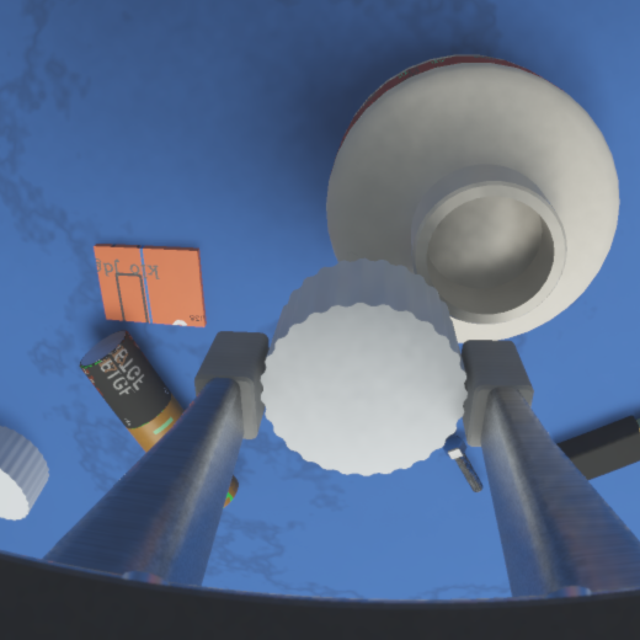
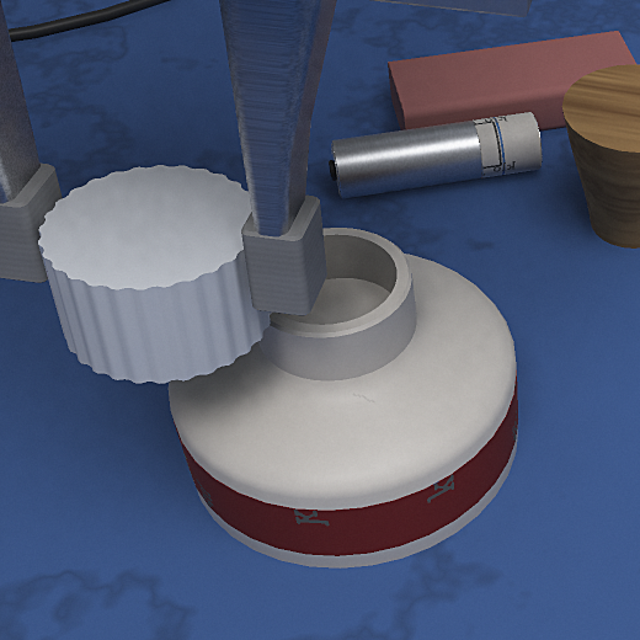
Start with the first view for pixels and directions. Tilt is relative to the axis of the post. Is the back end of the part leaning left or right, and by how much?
Right, 2°
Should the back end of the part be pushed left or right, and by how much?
Left, 2°
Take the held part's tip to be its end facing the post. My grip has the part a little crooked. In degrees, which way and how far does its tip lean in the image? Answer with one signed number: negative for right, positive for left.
2°
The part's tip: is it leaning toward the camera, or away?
away
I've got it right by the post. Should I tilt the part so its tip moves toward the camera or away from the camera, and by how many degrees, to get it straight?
Tip toward the camera, 4°
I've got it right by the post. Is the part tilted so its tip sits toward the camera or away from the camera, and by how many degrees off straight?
Tip away from the camera, 4°
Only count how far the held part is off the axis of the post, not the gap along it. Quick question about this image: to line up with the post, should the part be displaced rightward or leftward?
It should be displaced rightward.
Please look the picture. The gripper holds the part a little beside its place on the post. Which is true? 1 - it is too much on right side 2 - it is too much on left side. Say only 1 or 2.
2
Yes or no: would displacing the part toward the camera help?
Yes
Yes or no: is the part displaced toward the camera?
No
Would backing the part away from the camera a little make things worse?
Yes
